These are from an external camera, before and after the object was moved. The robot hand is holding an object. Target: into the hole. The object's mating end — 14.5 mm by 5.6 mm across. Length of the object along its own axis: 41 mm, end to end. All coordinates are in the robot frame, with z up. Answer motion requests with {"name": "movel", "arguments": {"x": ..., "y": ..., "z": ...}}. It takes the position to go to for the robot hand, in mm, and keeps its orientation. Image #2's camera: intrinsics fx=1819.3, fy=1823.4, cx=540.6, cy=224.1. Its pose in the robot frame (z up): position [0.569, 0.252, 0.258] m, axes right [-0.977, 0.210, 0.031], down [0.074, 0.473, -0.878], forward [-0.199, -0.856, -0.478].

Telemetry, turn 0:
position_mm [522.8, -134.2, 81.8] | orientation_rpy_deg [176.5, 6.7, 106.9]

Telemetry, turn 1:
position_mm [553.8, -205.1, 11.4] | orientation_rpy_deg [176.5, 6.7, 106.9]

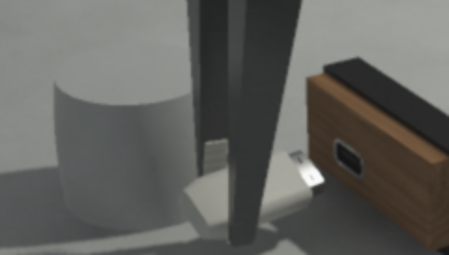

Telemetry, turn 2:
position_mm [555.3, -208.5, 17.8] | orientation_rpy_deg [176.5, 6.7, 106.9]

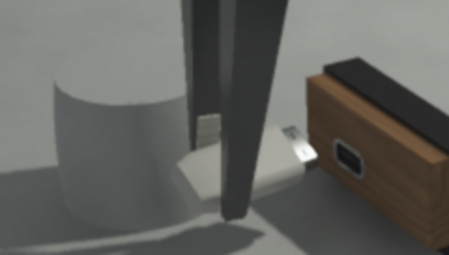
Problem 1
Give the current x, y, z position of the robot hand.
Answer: [555.3, -208.5, 17.8]

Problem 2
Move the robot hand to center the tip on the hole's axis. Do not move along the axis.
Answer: {"name": "movel", "arguments": {"x": 555.1, "y": -208.1, "z": 10.3}}

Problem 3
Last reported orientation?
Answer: [176.5, 6.7, 106.9]
